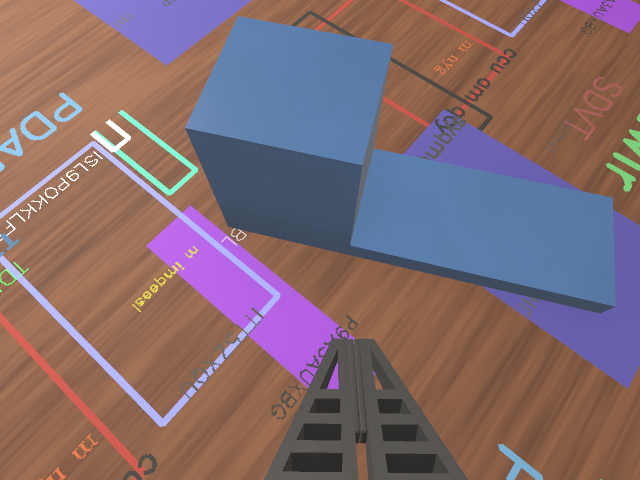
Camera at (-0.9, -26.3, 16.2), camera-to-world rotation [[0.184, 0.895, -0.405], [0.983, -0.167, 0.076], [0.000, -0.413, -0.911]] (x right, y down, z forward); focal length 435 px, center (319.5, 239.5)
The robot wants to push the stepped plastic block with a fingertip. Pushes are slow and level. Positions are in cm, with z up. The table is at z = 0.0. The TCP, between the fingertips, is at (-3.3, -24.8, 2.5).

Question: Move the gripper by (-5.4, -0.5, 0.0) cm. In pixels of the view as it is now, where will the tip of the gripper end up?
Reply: (306, 199)

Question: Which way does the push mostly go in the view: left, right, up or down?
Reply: up

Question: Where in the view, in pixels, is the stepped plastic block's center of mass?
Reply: (343, 167)

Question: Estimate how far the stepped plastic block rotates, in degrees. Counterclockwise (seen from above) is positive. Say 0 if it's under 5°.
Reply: -6

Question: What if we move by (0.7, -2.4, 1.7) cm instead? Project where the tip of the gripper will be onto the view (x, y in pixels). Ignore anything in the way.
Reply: (274, 376)
